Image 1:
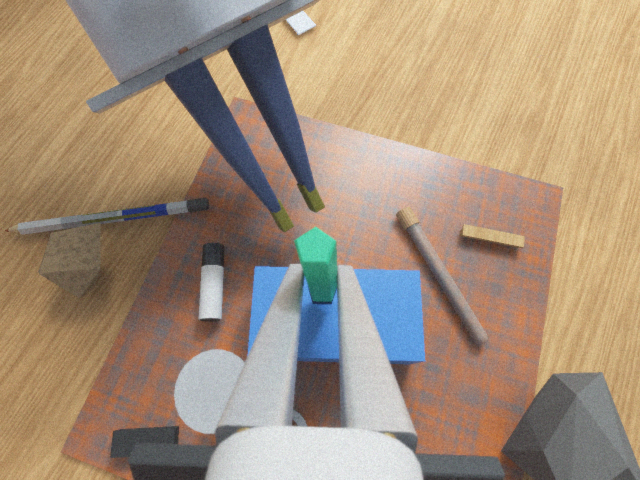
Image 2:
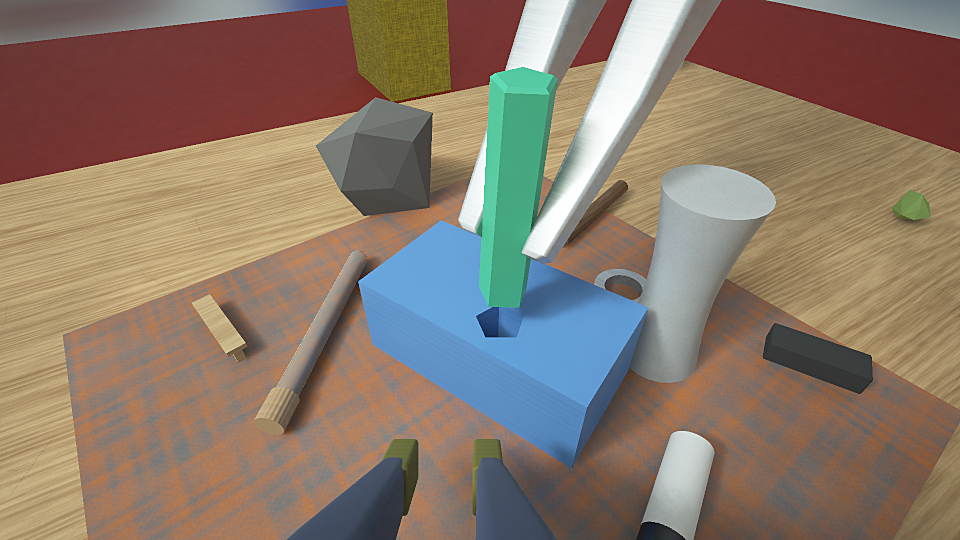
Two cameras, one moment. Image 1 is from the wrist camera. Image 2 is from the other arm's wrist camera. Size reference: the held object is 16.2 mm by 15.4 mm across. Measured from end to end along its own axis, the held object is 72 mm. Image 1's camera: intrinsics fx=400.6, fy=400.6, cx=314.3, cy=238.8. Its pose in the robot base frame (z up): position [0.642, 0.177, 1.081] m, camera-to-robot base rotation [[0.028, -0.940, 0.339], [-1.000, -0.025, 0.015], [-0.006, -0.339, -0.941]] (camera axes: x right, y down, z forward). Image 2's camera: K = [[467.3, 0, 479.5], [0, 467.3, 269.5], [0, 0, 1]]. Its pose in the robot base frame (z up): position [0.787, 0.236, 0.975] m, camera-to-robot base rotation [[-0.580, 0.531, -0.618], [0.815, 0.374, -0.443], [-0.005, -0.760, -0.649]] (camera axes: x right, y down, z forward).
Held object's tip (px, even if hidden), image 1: (322, 289)
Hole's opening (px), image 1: (322, 291)
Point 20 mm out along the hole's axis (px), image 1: (322, 283)
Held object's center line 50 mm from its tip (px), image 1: (317, 262)
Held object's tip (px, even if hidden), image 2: (502, 294)
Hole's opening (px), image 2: (500, 321)
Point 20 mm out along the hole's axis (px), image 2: (501, 279)
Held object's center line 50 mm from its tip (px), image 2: (516, 161)
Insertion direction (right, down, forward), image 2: [0.00, 0.76, 0.65]
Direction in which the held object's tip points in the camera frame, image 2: [-0.04, 0.74, 0.67]
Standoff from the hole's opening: 12.2 mm
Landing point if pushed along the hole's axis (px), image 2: (501, 319)
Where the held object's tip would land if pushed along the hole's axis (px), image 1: (322, 293)
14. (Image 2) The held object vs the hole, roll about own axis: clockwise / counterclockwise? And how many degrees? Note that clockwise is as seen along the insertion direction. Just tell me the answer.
0 degrees
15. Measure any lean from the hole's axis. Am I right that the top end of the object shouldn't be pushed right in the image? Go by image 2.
Yes
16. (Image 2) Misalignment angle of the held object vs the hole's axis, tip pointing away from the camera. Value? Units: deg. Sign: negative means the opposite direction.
2
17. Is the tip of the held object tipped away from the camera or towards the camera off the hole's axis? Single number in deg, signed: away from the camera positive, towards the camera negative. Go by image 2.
2
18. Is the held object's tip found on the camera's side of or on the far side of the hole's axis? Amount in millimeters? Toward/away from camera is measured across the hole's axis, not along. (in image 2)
Far side, 1.1 mm
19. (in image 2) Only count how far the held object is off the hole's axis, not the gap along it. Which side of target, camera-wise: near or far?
Far.
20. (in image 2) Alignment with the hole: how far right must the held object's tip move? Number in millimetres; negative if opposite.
-0.6
